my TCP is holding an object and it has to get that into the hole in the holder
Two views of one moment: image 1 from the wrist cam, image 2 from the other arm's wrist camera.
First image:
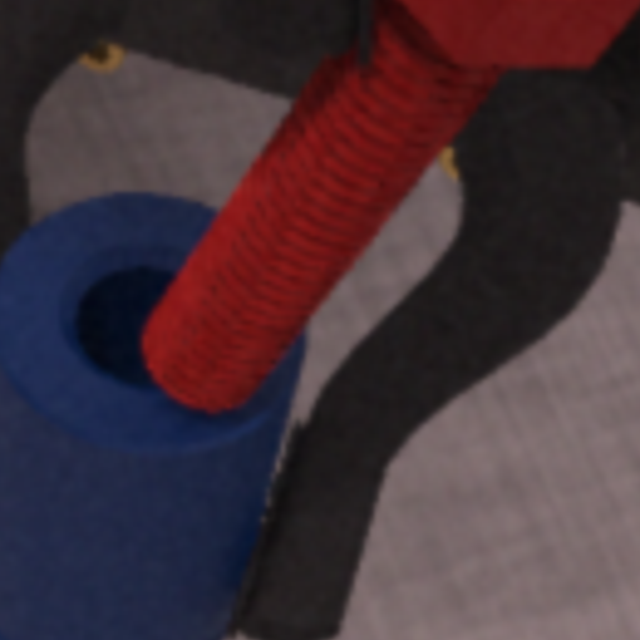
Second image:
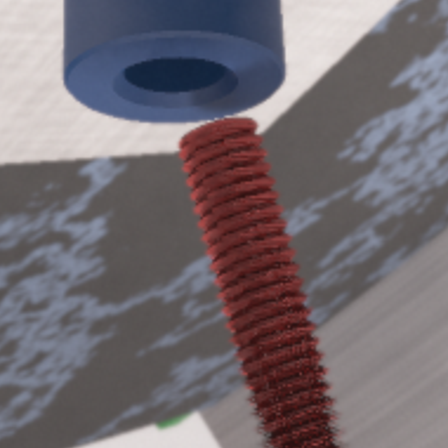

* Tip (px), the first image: (202, 355)
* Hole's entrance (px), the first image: (149, 315)
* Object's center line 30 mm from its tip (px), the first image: (396, 86)
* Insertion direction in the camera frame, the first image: [-0.17, 0.57, 0.80]
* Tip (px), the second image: (216, 132)
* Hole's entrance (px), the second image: (174, 83)
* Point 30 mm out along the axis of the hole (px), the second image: (182, 415)
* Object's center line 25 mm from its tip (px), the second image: (290, 393)
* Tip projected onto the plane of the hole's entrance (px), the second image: (215, 101)
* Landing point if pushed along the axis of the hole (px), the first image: (195, 384)
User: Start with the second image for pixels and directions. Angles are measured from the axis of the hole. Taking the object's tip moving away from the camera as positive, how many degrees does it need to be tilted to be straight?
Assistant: 3°
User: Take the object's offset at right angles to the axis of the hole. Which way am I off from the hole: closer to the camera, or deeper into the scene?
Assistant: Deeper into the scene.
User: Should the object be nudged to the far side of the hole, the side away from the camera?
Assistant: No
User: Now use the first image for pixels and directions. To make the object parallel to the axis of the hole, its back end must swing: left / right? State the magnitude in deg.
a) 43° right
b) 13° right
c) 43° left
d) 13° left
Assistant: d
